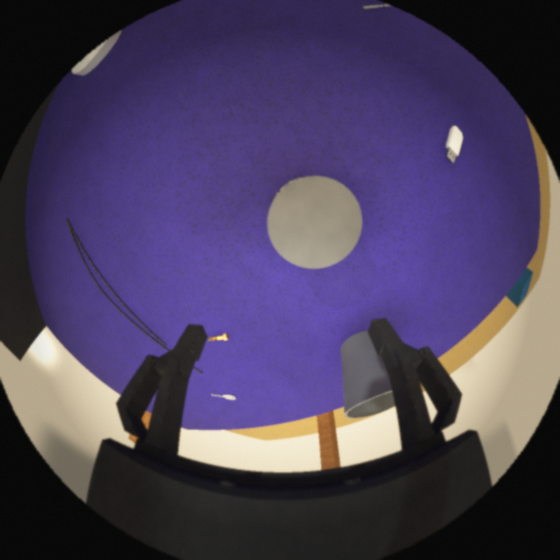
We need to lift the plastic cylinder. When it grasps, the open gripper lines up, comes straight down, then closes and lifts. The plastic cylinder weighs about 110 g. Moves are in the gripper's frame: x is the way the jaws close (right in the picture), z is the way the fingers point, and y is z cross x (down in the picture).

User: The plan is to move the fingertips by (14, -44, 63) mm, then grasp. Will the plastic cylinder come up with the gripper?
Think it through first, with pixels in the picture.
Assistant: Open fingertips: (237, 225) and (363, 223)
Their height above the table: 22 mm
Way in: clear.
The fingers overlap it by 14 mm from their tips.
Width at the pads: 65 mm
Once gripped, the pads press on it head-on.
Weight: about 110 g
Center of mass: (312, 219), 1 mm horizontally from the middle of where it's gripped
The pads can hold that.
Answer: Yes.
